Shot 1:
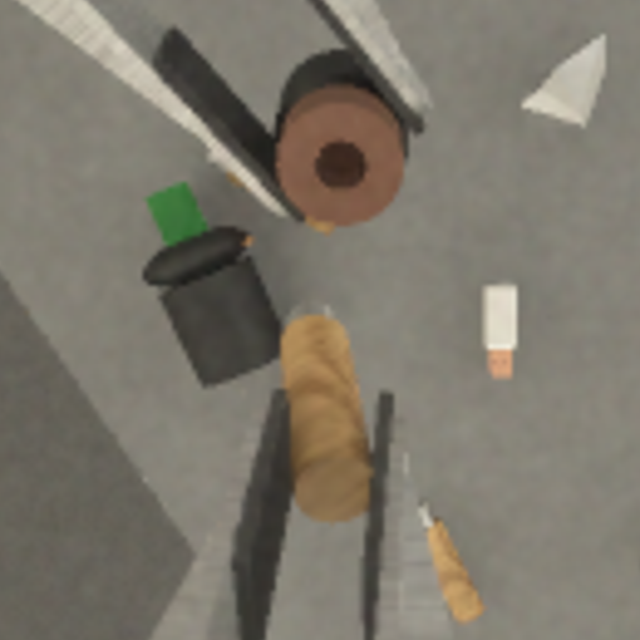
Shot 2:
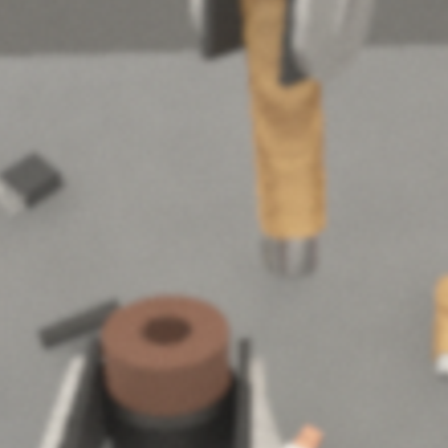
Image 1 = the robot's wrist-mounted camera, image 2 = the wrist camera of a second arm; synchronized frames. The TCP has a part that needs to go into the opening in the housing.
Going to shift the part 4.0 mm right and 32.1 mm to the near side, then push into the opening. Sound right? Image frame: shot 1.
No. Tilt the part's rear end 6.2° left, pivoting on its leading end. Then make that move, and guide it straight in.
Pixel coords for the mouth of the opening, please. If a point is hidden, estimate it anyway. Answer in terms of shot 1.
(340, 166)
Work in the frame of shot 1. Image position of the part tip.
(310, 320)
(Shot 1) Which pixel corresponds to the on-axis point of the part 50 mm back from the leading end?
(333, 473)
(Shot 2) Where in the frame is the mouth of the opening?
(166, 329)
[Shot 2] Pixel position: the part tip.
(295, 268)
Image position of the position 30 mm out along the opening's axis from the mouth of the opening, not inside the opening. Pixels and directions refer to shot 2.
(156, 179)
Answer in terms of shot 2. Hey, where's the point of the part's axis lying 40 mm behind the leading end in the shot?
(284, 69)
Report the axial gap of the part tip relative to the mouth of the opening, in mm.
0.6 mm
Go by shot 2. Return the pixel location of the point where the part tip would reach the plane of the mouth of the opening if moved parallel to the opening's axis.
(295, 270)
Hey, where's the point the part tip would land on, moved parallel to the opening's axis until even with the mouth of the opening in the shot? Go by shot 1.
(310, 318)
